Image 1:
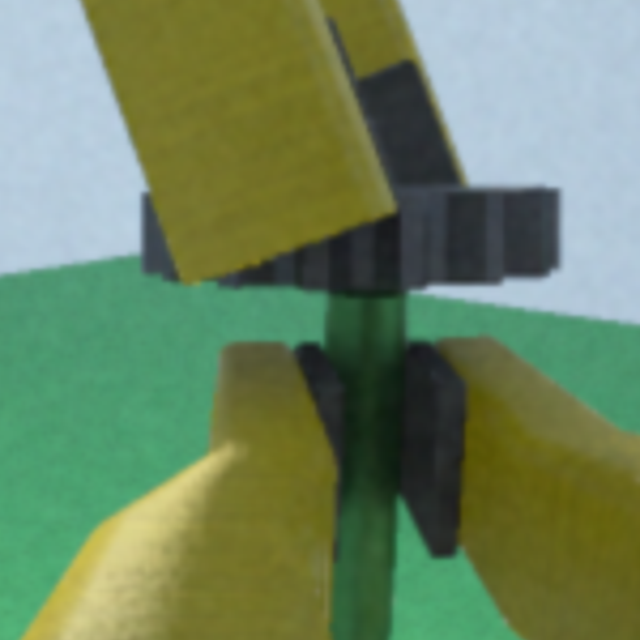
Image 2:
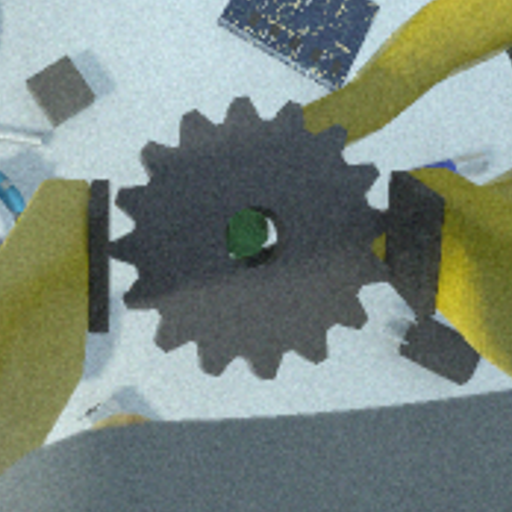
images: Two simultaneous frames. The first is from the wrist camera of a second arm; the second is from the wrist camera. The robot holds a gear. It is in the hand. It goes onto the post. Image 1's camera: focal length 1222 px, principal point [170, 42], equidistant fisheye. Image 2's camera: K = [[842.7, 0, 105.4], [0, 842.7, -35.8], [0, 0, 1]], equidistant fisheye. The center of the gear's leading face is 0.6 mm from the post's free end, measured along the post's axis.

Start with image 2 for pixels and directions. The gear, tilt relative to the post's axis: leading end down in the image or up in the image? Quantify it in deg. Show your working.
Leading end at [247, 239]
10 mm back along its center line: [259, 236]
If it were straight, that would be at [259, 234]
The difference has a component of 1.9 px down in the image
At about 7.86 px/mm, that's 1.9 / 7.86 = 0.2 mm
Its rear end leans asin(0.2 / 10) = 1° that way, so its leading end points up in the image
=> Up, 1°

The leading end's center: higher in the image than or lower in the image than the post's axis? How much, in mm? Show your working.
Leading end at [247, 239], post at [245, 229]
Gap along the axis ≈ 0.6 mm
Pushed straight on, it lands at [246, 239]
Its miss has a component of 10.5 px down in the image
Scale that way ≈ 7.16 px/mm
Offset = 10.5 / 7.16 = 1.5 mm
=> Lower, 1.5 mm

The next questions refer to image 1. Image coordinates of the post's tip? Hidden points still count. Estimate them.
[367, 277]

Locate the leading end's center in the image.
[351, 270]

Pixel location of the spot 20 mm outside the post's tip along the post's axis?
[371, 55]

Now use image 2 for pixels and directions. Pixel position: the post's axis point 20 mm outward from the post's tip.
[270, 216]

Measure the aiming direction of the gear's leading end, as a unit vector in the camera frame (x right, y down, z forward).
[0.02, 0.36, 0.93]

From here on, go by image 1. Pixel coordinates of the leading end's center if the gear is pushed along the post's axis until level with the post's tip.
[351, 277]
